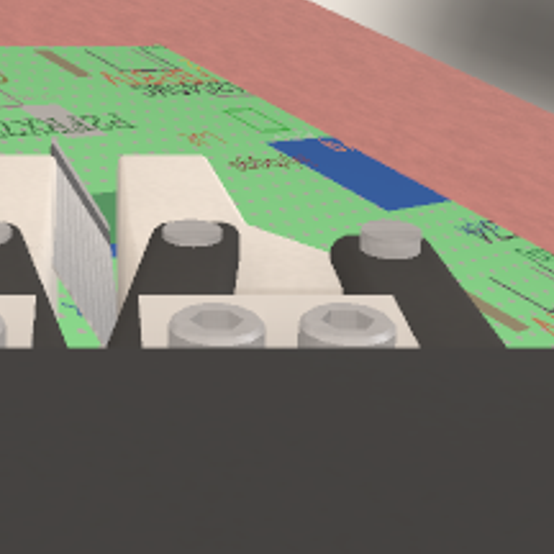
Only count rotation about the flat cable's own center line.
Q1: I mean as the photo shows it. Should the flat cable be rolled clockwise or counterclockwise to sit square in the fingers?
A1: clockwise
